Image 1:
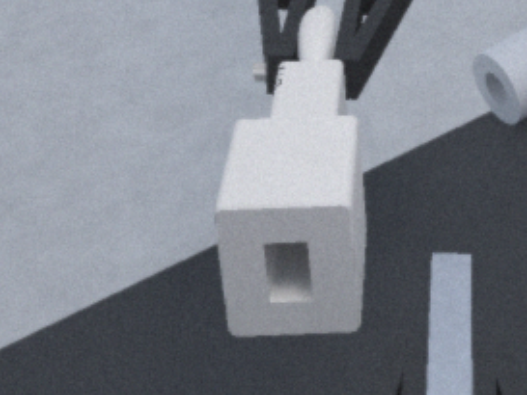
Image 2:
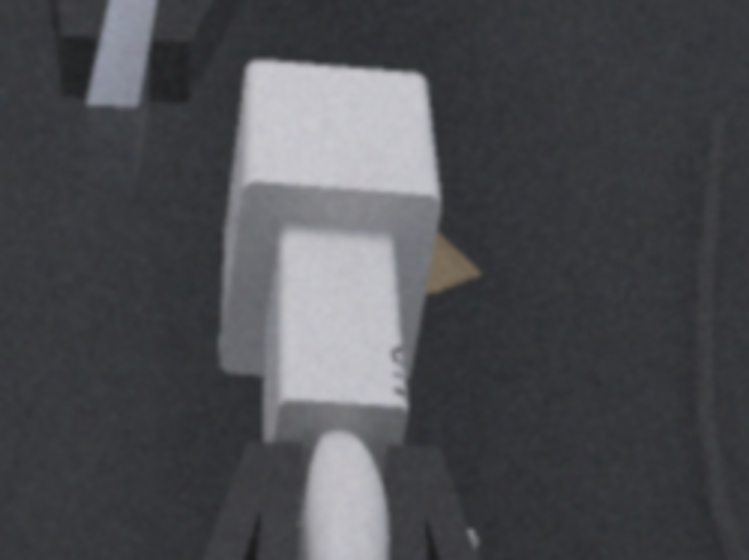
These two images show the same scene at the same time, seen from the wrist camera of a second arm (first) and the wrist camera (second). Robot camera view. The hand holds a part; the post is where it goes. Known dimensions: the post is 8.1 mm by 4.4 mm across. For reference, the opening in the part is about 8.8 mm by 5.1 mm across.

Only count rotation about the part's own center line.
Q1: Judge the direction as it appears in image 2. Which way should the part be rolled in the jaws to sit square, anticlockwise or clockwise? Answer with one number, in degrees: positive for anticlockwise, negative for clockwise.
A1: 5

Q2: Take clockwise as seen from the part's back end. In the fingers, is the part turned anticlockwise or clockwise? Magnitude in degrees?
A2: 5° clockwise

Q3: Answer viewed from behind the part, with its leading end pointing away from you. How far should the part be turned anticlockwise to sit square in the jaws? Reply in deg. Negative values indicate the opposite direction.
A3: 5

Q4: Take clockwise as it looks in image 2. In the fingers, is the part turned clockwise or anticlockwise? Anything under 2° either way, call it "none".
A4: Clockwise

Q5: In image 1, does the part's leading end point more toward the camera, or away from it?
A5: Toward
